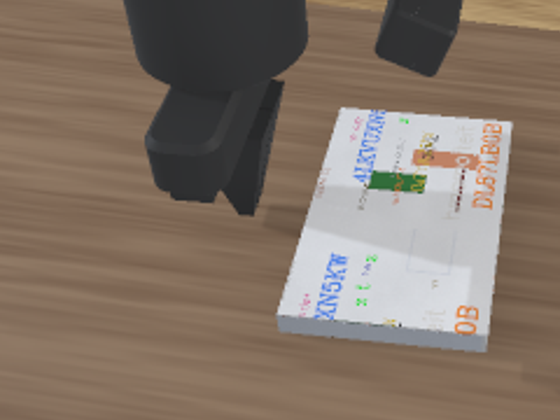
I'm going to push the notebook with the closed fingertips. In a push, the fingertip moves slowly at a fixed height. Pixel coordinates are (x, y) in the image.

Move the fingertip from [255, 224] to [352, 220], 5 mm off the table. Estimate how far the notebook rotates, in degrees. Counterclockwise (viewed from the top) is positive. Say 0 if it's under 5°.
0

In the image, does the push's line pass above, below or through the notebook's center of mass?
Through it

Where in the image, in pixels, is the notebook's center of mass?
[406, 217]

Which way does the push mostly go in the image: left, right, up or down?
right
